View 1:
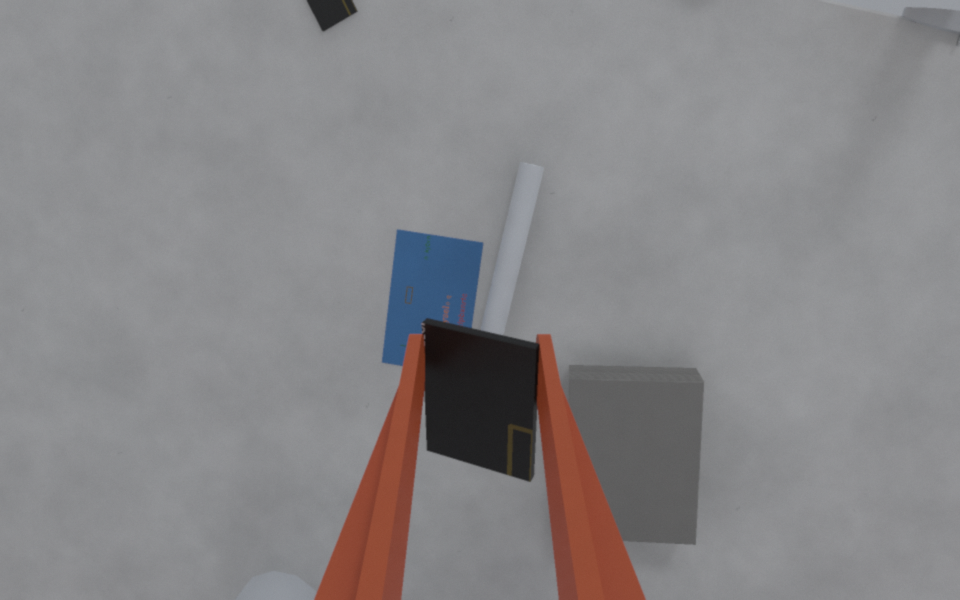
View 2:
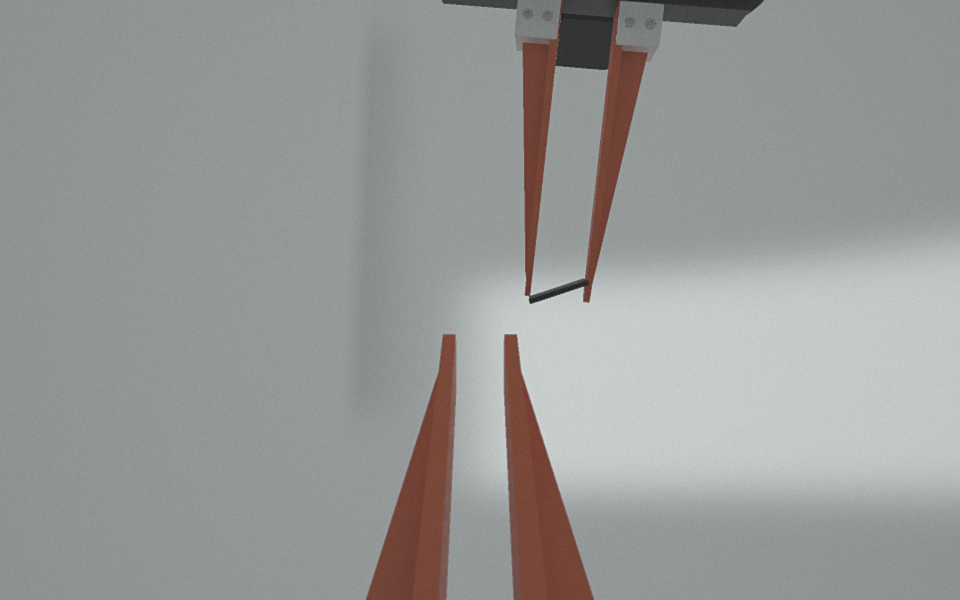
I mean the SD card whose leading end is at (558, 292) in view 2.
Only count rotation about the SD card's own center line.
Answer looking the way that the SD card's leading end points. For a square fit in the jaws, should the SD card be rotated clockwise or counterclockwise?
Counterclockwise

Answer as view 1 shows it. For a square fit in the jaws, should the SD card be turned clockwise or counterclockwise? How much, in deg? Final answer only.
25° counterclockwise

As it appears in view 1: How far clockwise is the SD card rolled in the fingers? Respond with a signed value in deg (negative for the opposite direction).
25
